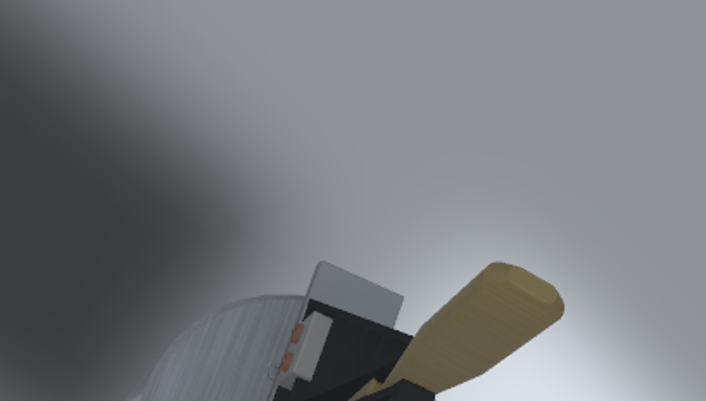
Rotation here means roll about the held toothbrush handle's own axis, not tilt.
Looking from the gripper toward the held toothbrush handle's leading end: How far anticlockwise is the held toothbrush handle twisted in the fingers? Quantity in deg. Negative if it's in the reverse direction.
8.0
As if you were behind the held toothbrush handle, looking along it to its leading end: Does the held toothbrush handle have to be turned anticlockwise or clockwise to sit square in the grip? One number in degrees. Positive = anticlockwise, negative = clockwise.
-8.0
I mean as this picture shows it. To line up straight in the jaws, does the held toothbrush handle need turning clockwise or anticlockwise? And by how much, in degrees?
8.0° anticlockwise
